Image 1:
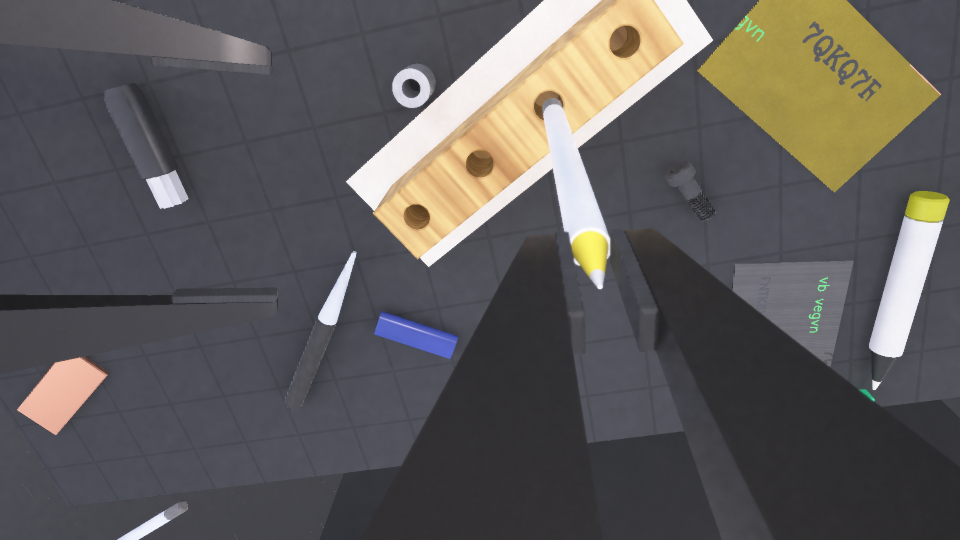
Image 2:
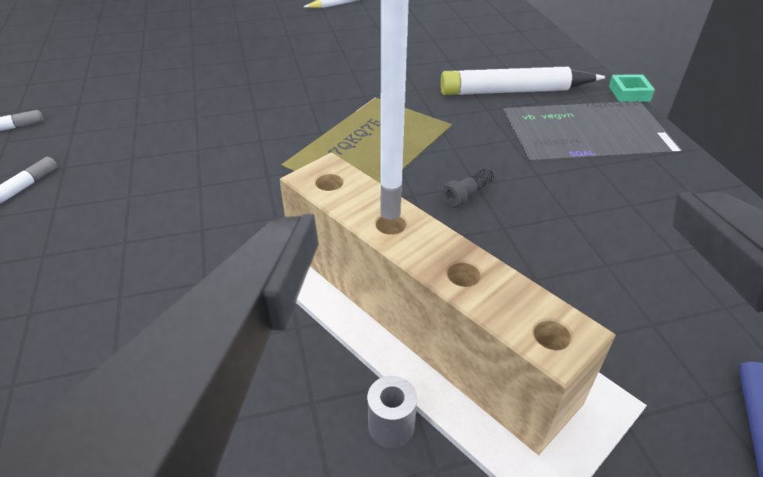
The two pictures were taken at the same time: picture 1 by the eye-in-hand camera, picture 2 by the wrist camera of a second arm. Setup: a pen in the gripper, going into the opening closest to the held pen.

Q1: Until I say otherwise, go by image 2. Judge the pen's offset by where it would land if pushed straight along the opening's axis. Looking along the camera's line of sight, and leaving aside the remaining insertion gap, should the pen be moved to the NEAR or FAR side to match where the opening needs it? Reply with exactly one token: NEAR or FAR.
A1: NEAR
